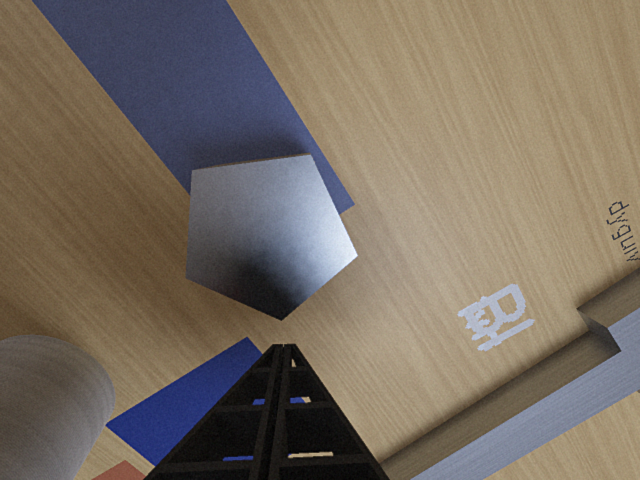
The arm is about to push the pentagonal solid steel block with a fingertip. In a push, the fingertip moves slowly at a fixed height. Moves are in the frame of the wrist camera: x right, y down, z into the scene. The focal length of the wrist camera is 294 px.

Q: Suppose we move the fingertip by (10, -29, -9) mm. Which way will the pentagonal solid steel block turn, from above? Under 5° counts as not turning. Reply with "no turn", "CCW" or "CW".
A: CCW

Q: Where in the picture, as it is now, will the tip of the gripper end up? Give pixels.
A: (312, 270)

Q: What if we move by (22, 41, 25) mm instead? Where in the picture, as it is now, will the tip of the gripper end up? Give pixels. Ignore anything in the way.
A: (341, 422)

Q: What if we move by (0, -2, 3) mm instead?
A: (286, 339)

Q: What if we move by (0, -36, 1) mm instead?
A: (284, 247)

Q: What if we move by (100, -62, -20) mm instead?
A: (634, 155)
